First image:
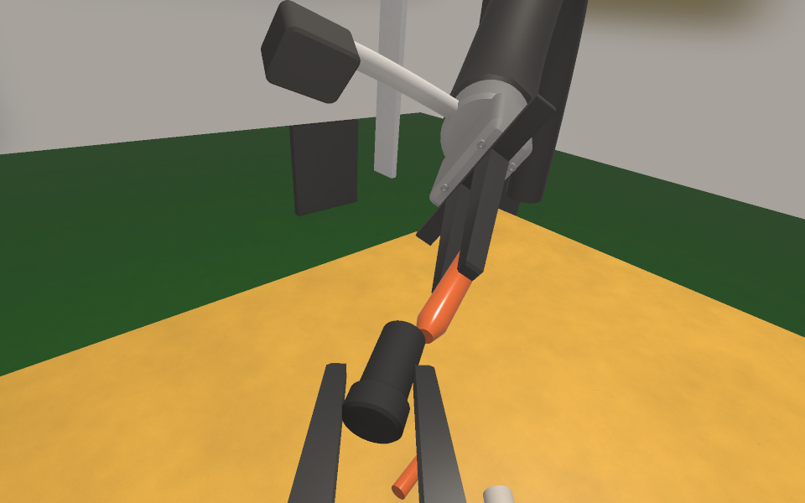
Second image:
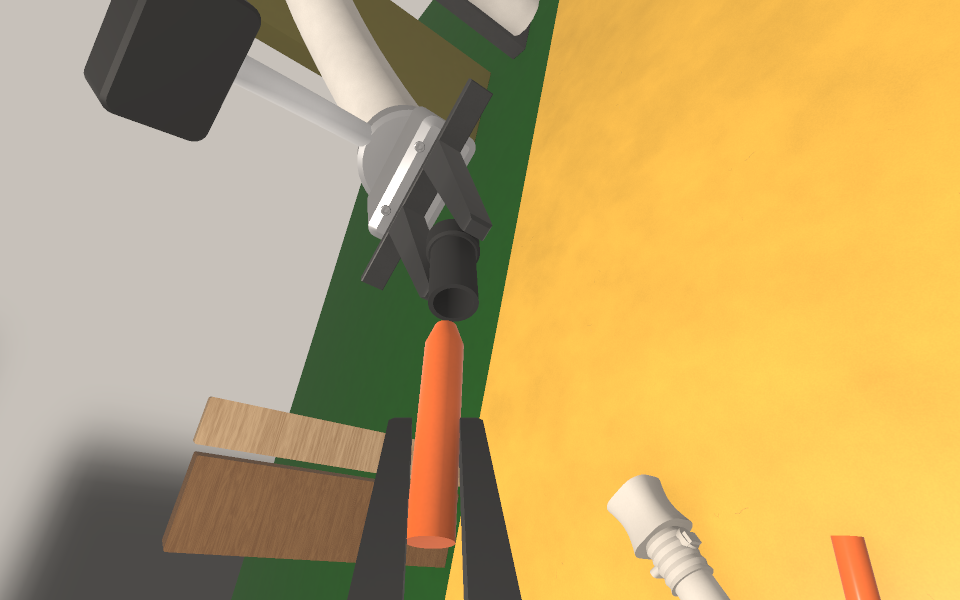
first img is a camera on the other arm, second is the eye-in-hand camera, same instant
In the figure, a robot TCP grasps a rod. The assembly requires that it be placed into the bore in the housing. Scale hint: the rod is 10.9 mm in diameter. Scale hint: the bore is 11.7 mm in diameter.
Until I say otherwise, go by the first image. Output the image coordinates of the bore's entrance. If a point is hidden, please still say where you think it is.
[403, 337]
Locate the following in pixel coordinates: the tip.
[424, 336]
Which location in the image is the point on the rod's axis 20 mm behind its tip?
[445, 300]
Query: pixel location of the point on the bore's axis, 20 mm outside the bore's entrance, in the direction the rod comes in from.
[418, 297]
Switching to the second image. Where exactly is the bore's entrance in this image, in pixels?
[453, 303]
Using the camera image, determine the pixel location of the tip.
[445, 326]
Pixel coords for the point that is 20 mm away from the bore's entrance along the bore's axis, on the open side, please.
[453, 356]
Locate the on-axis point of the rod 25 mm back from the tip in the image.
[439, 405]
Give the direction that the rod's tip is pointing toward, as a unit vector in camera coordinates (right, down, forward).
[0.01, -0.77, 0.64]
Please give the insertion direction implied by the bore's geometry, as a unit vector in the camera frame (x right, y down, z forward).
[-0.05, -0.66, 0.75]
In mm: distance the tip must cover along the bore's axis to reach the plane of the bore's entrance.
3.6 mm
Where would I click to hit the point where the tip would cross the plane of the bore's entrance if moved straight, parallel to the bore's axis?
[445, 318]
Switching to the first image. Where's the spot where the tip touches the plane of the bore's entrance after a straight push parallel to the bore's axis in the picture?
[421, 344]
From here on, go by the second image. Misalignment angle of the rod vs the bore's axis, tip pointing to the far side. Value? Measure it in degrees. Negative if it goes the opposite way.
-8.7
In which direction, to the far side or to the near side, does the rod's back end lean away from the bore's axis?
Far side
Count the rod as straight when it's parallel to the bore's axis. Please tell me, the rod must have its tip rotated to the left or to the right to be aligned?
To the left.
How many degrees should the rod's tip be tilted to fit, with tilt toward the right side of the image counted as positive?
-3.1°
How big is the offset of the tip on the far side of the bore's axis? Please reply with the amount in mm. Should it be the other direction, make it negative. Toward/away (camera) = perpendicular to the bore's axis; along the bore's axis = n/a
5.8
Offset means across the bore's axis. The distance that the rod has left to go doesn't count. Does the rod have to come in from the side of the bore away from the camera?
Yes
